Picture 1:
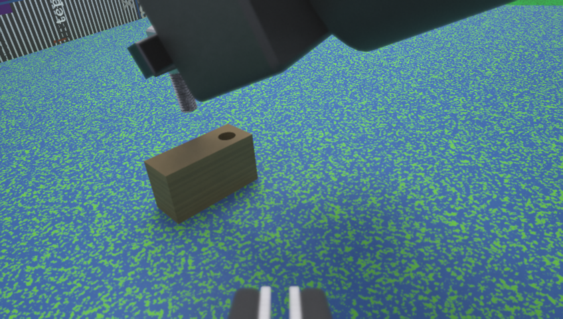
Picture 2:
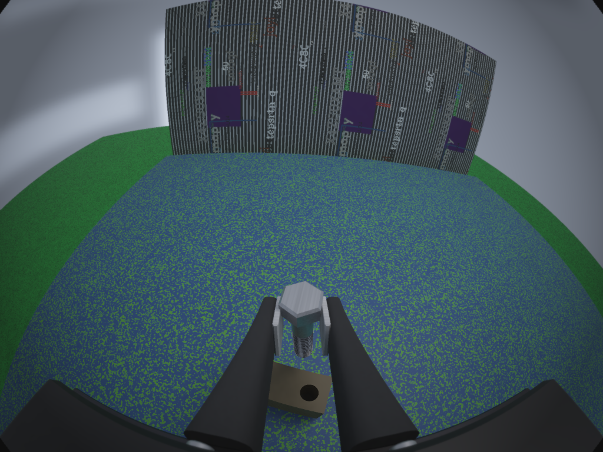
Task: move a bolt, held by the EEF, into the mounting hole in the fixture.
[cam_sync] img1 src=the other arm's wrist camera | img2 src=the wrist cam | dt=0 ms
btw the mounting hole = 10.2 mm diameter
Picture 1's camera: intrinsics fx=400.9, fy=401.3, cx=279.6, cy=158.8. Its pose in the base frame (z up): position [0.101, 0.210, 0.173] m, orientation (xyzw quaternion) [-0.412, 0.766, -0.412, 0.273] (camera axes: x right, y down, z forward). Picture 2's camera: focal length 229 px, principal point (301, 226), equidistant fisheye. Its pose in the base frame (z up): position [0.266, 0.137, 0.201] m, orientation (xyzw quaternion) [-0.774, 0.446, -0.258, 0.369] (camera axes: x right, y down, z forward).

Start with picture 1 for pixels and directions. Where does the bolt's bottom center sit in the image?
(189, 109)
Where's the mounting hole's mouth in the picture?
(226, 136)
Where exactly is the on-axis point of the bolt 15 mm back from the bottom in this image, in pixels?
(181, 85)
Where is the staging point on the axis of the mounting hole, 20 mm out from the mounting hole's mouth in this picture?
(221, 103)
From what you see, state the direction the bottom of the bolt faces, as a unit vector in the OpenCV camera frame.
[0.15, 0.81, 0.56]
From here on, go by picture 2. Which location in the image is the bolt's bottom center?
(303, 349)
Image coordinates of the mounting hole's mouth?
(309, 392)
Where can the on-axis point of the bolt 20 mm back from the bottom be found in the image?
(302, 332)
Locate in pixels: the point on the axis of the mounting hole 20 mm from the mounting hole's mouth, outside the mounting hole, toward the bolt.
(313, 384)
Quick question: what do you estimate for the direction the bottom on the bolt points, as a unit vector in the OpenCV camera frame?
[0.02, 0.82, 0.57]
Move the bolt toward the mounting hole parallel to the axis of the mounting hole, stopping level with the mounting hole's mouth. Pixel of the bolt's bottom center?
(301, 359)
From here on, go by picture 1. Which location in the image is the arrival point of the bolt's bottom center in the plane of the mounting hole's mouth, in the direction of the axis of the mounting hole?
(194, 132)
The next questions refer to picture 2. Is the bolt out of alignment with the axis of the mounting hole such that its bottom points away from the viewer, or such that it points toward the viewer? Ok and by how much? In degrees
0°
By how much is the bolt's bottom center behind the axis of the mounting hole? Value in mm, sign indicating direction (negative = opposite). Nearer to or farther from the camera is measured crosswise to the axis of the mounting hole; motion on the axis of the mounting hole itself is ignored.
18.8
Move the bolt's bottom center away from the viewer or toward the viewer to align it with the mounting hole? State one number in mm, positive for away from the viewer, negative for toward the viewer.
-18.8
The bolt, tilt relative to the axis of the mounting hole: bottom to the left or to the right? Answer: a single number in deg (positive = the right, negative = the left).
6
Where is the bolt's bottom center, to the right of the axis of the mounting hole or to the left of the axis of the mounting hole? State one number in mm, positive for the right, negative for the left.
-10.2
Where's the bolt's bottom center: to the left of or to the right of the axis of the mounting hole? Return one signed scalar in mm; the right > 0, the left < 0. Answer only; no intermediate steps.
-10.2
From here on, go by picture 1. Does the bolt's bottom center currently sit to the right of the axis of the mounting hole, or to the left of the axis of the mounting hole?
left
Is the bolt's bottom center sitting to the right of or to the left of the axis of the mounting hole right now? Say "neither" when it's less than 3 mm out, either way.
left
